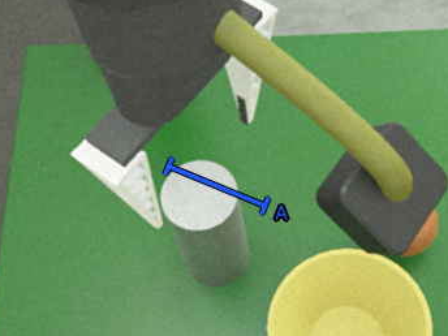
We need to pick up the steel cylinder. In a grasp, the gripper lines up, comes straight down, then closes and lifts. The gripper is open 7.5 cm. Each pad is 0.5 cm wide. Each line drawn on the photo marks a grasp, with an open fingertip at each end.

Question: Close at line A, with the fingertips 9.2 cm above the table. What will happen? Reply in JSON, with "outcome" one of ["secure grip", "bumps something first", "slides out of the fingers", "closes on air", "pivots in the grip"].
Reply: {"outcome": "slides out of the fingers"}
